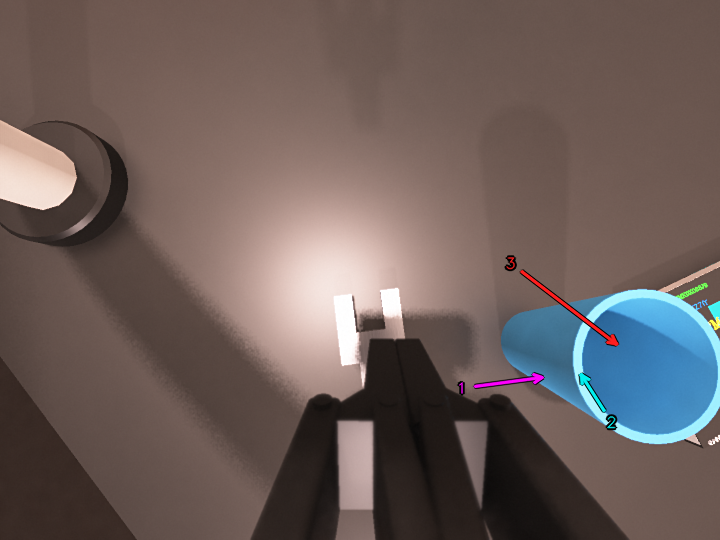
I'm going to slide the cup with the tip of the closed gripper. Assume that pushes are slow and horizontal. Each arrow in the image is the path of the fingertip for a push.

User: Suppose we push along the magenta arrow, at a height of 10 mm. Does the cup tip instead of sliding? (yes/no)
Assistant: no
